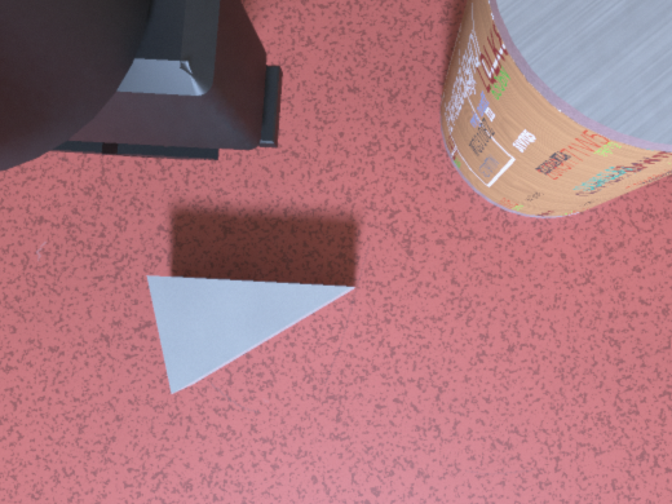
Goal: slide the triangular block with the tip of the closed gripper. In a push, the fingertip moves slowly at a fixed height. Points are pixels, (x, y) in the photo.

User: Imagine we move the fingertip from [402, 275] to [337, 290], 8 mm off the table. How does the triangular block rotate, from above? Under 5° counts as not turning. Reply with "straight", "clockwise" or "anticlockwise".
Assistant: straight
